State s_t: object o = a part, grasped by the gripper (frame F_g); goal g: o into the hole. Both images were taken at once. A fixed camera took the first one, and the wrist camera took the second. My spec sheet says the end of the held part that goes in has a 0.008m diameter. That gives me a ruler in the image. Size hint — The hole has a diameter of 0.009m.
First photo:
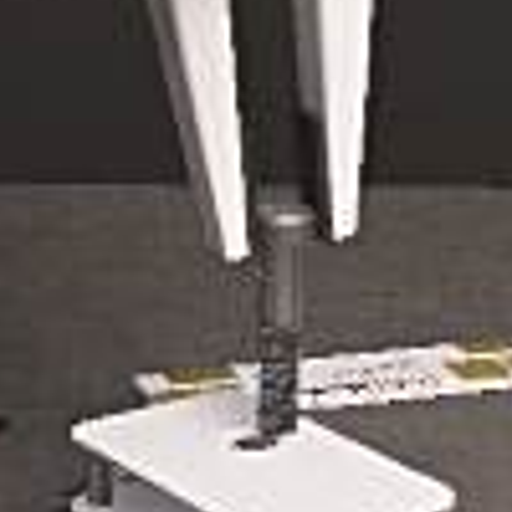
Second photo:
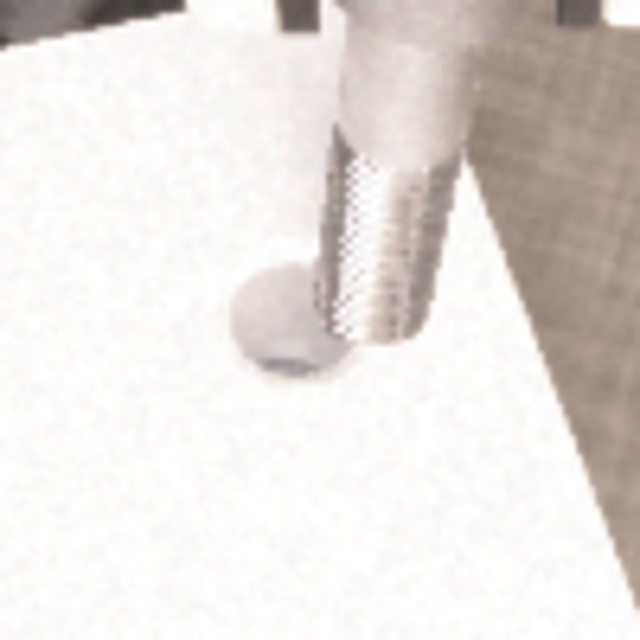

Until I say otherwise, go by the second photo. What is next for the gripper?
Shift the part 0.5 cm left and 0.1 cm to the near side. Then guide it straight in.
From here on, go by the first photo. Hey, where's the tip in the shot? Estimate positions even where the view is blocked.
(278, 430)
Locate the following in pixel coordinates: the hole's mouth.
(253, 439)
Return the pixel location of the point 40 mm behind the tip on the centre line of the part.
(281, 225)
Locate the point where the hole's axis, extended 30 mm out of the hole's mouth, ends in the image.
(255, 286)
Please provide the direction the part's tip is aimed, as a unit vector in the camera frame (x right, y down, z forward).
[-0.03, 0.96, 0.27]
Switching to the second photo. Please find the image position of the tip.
(372, 302)
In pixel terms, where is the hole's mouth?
(294, 310)
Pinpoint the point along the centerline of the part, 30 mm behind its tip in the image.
(416, 36)
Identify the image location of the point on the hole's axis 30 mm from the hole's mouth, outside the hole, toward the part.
(323, 47)
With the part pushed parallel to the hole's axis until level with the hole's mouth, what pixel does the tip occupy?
(371, 309)
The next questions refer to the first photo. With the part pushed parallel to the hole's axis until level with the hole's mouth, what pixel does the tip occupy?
(277, 435)
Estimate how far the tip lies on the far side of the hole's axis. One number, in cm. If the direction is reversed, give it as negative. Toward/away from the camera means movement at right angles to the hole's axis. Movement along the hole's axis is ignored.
0.2
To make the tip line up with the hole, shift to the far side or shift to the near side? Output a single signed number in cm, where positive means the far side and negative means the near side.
-0.2
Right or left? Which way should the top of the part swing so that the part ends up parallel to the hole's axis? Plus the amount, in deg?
0°
